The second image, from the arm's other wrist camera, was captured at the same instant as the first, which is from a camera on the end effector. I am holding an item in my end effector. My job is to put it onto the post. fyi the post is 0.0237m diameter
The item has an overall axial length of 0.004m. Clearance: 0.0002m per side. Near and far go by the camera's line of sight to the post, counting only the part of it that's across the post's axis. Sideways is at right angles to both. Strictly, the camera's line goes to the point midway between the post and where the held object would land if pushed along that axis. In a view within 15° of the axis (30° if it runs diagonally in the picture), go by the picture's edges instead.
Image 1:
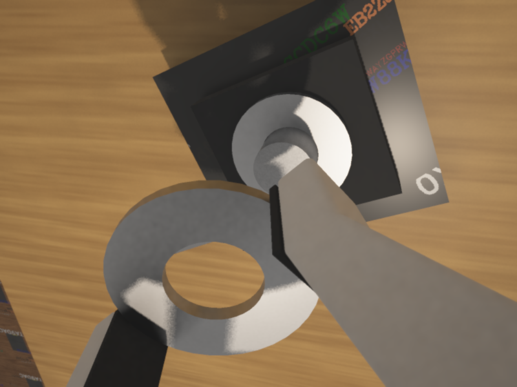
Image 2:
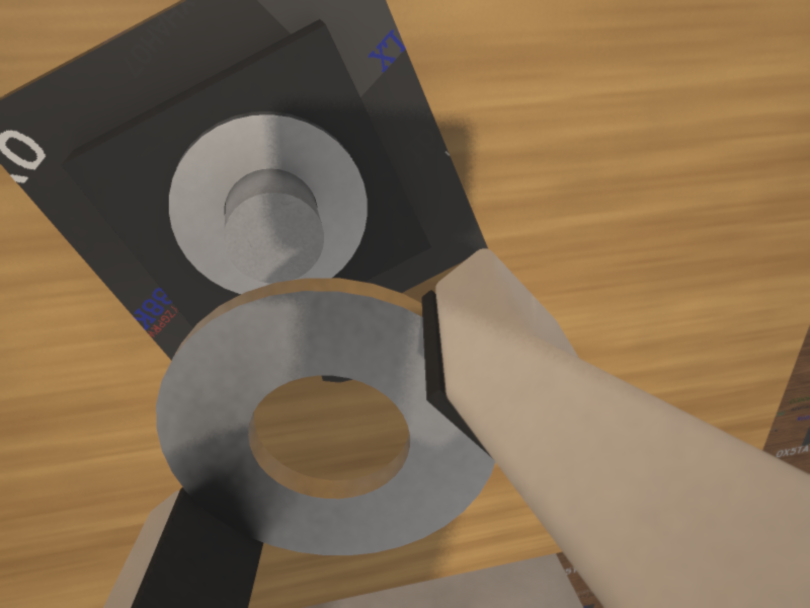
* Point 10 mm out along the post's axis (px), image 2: (276, 257)
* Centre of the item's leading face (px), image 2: (332, 423)
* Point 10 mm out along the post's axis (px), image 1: (278, 182)
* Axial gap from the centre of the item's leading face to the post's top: 65.8 mm

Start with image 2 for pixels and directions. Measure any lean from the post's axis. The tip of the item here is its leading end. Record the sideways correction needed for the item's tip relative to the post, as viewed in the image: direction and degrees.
Left, 13°

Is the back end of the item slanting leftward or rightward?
It slants leftward.
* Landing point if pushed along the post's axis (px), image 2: (298, 247)
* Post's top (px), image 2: (274, 239)
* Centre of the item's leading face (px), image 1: (215, 271)

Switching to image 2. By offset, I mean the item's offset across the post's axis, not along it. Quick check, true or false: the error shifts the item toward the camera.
False

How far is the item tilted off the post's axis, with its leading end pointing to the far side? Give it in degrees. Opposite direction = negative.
1
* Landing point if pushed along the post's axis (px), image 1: (269, 163)
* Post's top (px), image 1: (283, 171)
